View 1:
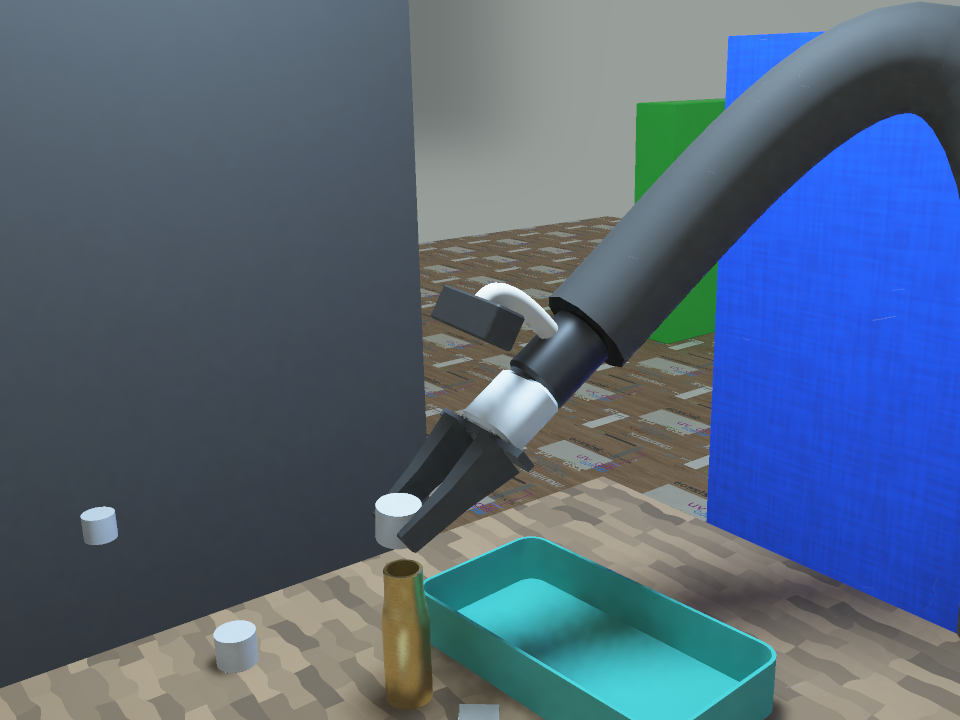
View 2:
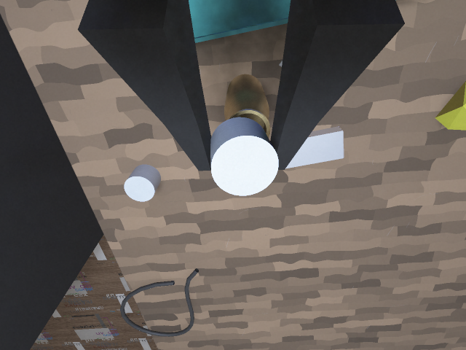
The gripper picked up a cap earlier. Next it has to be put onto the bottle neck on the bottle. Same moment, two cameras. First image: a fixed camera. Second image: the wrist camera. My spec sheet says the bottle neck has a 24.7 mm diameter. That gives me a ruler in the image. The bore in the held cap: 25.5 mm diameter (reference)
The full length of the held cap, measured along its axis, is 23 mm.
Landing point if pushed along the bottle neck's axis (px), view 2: (239, 130)
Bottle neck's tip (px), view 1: (403, 568)
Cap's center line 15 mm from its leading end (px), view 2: (242, 158)
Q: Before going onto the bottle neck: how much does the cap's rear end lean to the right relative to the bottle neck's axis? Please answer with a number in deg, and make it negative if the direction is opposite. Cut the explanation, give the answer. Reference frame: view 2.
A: 6.4
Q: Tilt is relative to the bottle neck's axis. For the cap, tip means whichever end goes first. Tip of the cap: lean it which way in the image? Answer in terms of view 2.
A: Right
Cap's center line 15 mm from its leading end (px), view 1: (398, 516)
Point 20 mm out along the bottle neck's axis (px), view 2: (249, 146)
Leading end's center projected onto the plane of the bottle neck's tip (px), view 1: (399, 565)
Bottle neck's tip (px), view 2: (248, 131)
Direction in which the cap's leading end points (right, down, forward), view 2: [-0.11, -0.48, 0.87]
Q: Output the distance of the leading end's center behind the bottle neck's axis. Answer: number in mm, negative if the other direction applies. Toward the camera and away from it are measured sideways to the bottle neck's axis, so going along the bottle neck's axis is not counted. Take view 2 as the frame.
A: -0.5
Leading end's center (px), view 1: (398, 537)
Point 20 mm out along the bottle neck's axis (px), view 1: (401, 539)
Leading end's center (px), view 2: (239, 144)
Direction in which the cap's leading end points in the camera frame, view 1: [-0.04, 0.93, 0.37]
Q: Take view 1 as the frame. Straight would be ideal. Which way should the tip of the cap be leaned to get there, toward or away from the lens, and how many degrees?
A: Toward the lens, 5.8°
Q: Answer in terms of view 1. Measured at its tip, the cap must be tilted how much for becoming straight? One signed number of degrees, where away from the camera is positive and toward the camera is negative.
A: -5.8°
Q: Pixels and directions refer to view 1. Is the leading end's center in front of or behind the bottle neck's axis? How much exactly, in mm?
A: 4.6 mm behind
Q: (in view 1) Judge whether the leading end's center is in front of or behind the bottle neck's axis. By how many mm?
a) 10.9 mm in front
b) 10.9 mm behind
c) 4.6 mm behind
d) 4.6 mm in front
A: c
